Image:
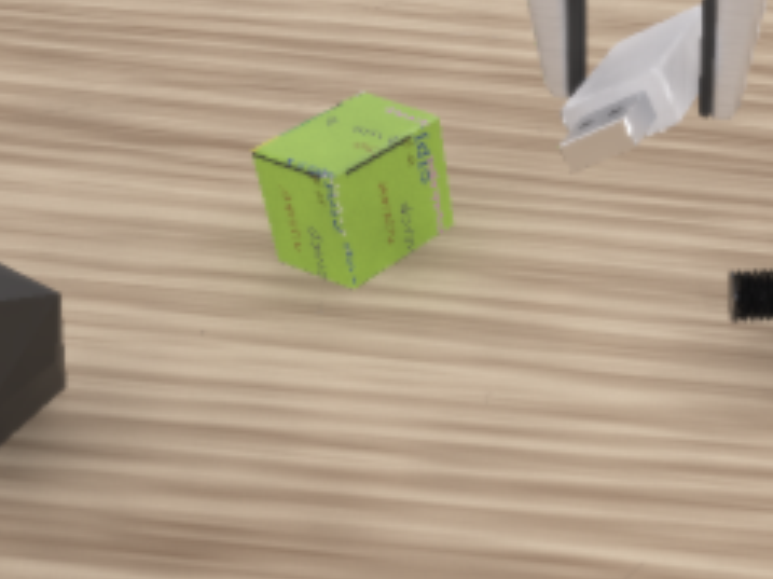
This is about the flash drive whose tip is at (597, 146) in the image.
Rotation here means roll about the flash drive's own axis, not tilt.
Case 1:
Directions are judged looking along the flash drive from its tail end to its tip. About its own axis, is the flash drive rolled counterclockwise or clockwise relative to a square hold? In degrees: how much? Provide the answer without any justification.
Clockwise, 28°
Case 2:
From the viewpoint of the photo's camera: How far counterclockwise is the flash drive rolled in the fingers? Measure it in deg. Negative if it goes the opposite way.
28
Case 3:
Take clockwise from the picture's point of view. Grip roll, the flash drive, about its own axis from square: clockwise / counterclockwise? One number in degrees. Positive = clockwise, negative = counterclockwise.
-28
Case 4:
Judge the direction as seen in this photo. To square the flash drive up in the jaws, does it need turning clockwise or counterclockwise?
Clockwise
